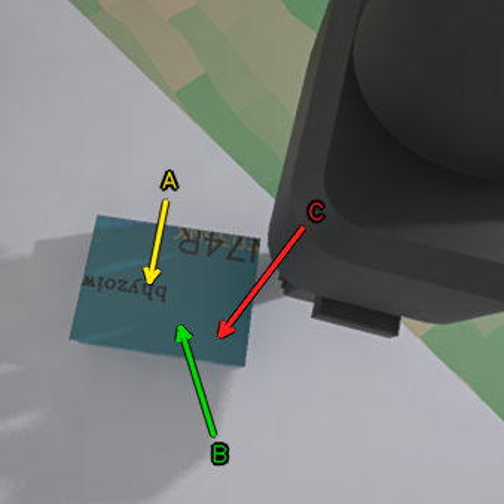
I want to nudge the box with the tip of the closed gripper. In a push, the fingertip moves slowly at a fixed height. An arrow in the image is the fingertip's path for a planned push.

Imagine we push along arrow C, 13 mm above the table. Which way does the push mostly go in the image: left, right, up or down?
down

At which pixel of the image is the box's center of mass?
[169, 292]

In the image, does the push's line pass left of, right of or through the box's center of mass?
Right of it

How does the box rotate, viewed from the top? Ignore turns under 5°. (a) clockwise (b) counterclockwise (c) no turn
a
